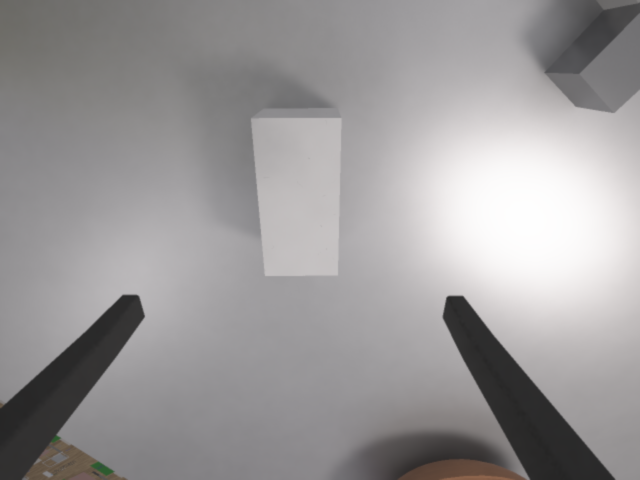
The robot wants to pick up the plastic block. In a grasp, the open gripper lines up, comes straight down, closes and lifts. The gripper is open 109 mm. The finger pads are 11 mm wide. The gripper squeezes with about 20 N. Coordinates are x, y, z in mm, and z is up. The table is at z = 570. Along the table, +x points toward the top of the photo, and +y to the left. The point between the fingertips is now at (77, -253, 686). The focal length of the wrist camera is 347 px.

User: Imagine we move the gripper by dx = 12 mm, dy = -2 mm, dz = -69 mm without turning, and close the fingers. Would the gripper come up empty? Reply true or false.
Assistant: true

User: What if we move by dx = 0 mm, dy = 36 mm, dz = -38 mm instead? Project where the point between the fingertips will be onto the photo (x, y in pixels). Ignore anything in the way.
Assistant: (219, 255)
